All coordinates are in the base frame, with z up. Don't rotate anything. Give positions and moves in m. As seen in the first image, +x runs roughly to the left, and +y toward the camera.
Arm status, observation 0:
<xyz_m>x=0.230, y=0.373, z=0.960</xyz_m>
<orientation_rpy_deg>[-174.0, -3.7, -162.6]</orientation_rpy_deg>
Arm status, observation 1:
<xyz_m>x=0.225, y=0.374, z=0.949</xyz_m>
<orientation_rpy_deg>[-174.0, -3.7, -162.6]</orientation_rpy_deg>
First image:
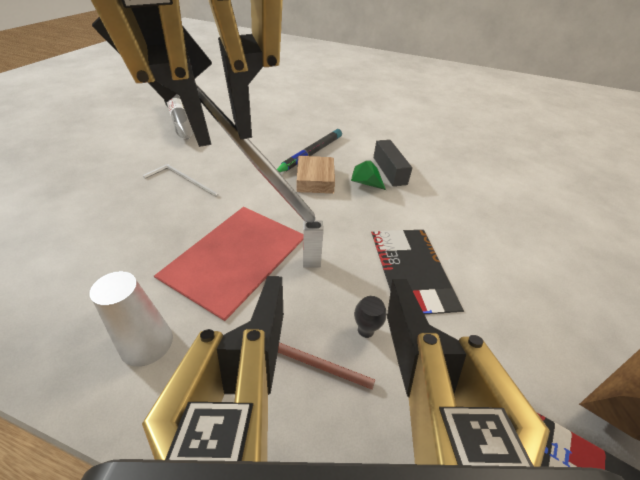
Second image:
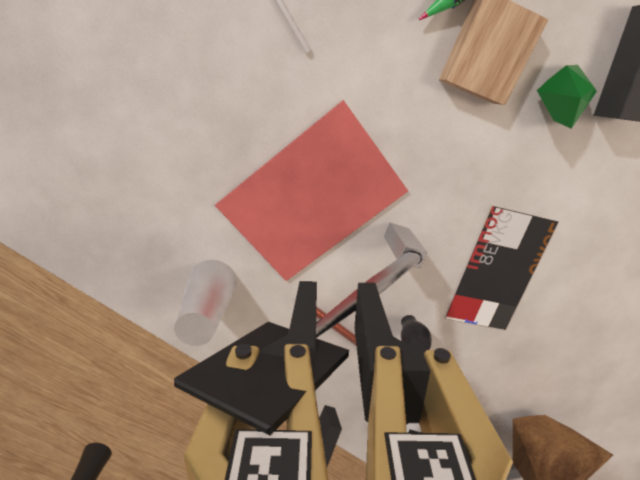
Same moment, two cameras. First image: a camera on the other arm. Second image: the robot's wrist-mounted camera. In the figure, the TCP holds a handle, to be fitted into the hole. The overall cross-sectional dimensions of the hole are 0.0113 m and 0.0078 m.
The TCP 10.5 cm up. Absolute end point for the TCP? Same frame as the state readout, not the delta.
x=0.225, y=0.374, z=1.054
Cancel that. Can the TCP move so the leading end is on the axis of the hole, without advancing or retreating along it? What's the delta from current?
x=-0.001, y=0.002, z=0.000
